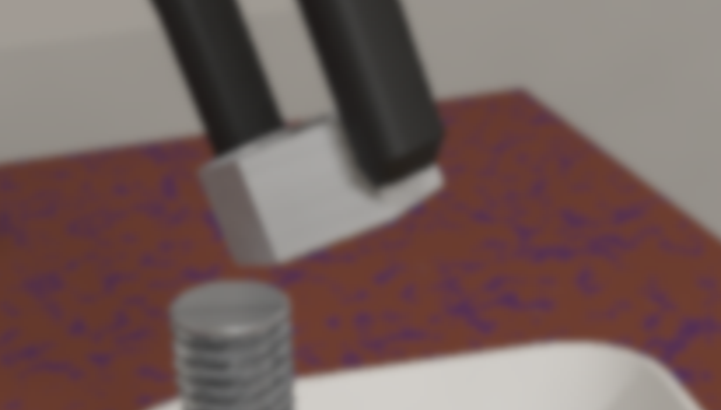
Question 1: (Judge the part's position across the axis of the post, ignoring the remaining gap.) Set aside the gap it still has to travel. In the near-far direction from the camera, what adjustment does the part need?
Move it nearer the camera.
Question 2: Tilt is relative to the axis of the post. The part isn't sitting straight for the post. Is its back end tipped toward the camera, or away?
Away
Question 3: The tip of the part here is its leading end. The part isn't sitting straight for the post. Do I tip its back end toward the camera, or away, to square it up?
Toward
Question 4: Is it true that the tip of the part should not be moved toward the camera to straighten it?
Yes
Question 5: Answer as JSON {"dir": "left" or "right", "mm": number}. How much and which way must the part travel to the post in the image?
{"dir": "left", "mm": 9.3}
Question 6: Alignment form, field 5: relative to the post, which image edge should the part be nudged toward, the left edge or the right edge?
Left edge
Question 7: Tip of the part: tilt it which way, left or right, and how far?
19° to the left
